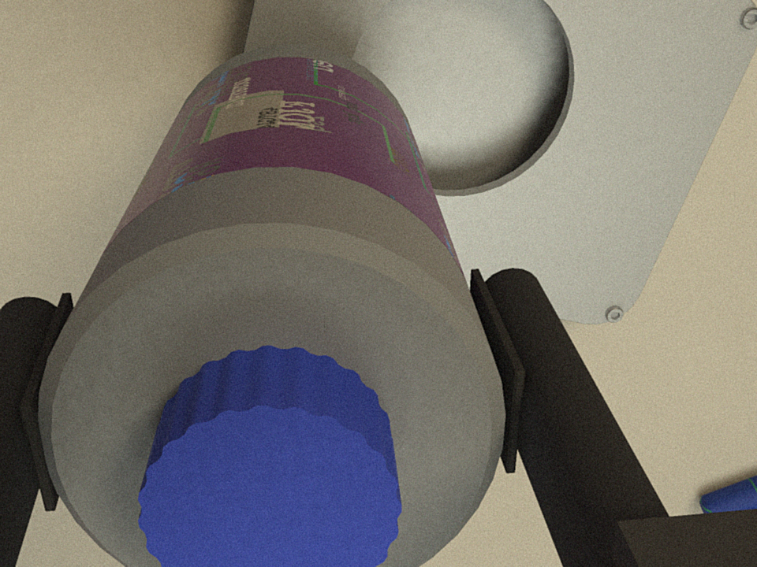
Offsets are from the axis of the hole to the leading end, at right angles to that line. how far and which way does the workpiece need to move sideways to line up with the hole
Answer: 42.7 mm right
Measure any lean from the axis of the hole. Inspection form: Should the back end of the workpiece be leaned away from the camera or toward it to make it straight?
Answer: The back end should be leaned 4° away from the camera.
